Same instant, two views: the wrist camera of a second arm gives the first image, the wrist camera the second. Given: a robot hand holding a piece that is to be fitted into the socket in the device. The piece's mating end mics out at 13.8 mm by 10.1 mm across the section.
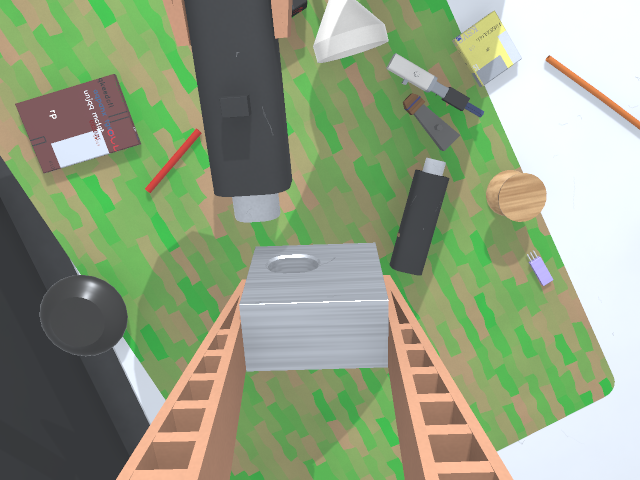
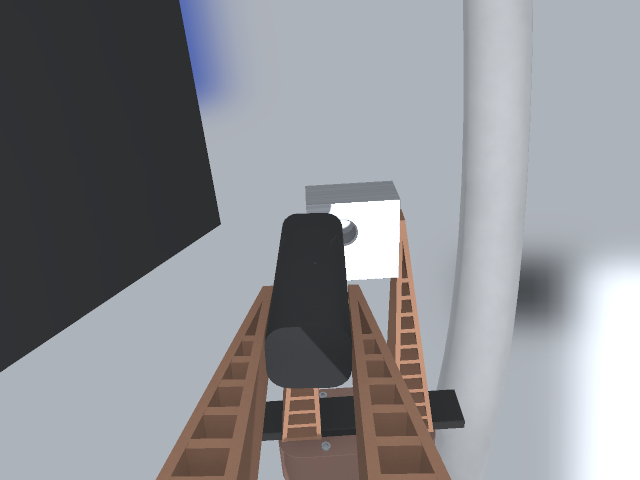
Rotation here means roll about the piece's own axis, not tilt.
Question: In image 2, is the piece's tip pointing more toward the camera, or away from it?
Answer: Away
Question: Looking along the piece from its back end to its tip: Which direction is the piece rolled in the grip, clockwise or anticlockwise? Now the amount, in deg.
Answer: 0 deg
